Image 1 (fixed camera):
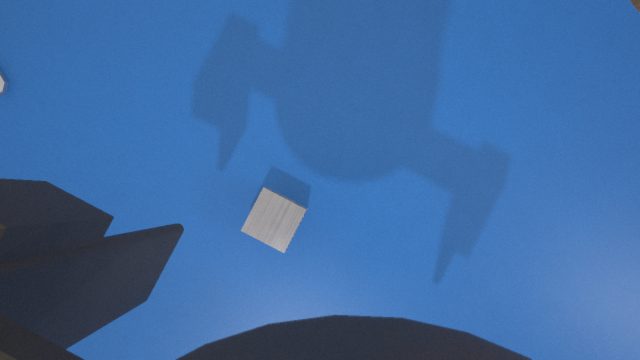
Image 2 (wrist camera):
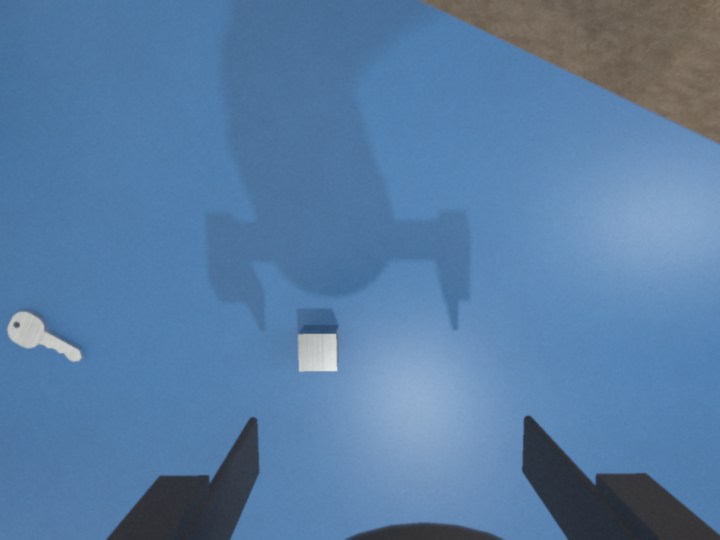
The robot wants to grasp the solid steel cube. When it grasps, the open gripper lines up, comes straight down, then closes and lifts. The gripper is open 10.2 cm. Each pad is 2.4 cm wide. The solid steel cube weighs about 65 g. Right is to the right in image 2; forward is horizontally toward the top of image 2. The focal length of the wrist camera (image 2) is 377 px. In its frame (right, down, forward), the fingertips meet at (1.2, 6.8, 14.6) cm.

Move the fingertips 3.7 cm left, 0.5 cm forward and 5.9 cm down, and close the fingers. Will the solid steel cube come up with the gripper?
Yes.
